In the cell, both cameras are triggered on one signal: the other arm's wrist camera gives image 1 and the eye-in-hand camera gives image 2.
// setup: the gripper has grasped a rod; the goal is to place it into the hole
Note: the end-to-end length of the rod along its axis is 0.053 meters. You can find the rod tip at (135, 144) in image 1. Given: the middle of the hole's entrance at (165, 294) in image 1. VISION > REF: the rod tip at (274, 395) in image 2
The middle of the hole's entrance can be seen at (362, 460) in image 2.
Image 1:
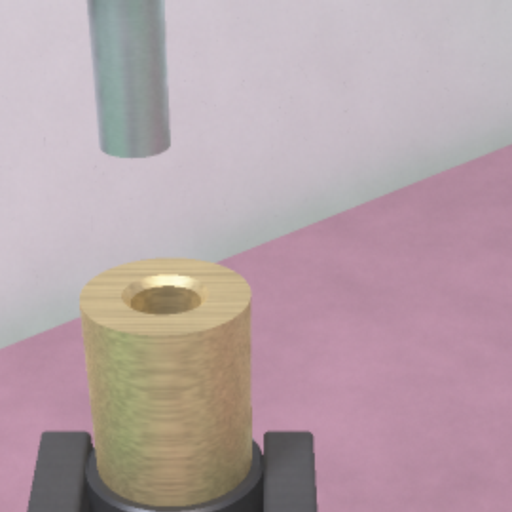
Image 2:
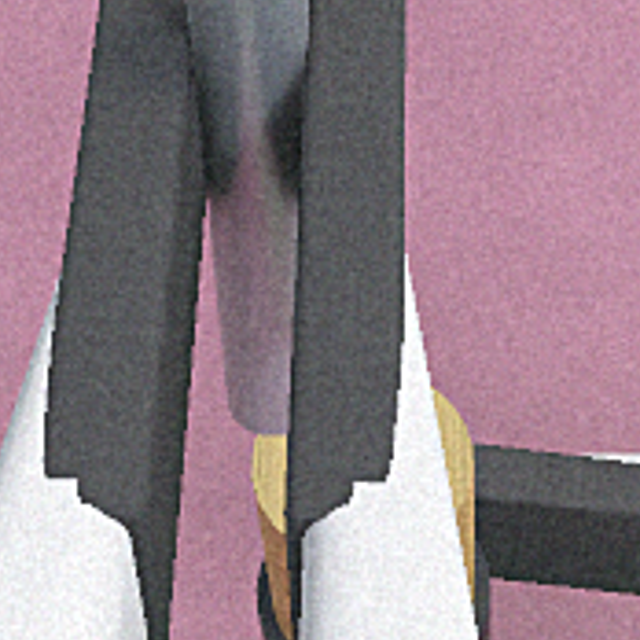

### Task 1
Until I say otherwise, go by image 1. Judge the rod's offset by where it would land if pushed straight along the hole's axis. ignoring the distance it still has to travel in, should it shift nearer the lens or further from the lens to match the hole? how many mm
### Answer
nearer the lens, 6.5 mm
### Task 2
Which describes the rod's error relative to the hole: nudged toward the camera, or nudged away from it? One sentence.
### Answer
It's nudged away from the camera.
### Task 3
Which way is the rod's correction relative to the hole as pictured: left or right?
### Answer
Right
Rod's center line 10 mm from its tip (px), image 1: (128, 48)
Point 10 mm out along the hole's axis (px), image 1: (160, 207)
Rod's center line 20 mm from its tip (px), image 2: (264, 241)
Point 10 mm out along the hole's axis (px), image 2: (356, 396)
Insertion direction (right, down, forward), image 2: [0.04, 0.66, 0.75]
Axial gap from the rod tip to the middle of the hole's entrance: 14.6 mm
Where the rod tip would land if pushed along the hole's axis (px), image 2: (288, 489)
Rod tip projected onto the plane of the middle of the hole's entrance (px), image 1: (143, 270)
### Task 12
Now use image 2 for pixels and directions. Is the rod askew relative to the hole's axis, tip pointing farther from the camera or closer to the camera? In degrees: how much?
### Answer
0.1 degrees closer
